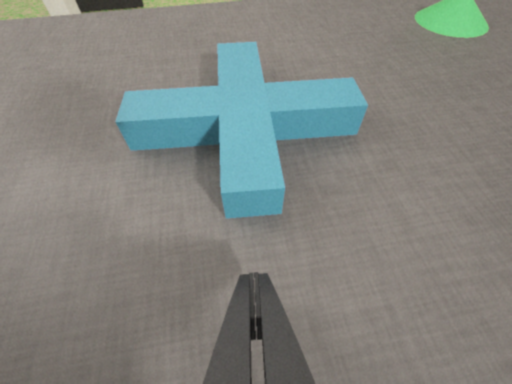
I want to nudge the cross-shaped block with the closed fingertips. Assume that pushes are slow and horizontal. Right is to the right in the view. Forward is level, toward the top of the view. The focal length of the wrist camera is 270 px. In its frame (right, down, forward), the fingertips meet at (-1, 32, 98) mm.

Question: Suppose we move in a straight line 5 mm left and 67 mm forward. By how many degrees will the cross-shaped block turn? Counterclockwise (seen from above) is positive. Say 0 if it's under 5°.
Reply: 0
